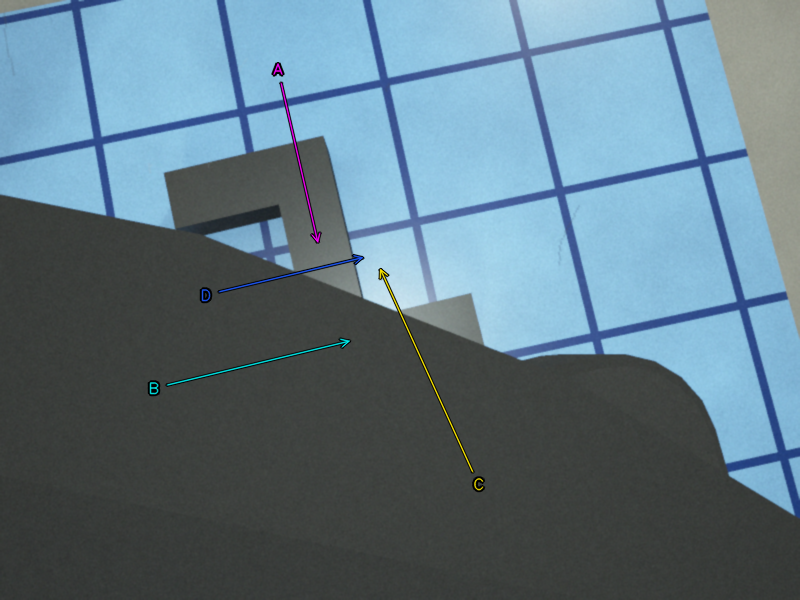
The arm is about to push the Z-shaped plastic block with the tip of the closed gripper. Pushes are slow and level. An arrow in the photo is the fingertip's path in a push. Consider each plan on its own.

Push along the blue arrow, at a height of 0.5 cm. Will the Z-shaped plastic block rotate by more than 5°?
No

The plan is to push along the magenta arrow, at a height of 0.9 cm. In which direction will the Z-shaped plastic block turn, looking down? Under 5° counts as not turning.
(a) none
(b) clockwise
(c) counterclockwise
a
